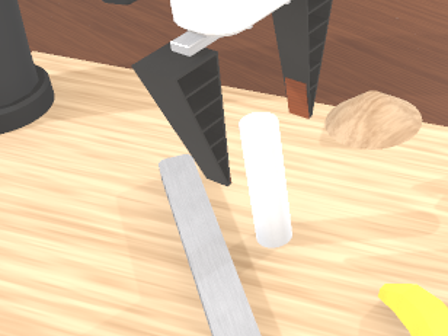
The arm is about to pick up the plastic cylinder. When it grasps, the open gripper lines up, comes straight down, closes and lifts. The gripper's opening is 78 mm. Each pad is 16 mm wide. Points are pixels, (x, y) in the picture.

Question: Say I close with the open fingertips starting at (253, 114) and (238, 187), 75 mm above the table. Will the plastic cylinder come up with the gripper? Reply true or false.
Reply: true
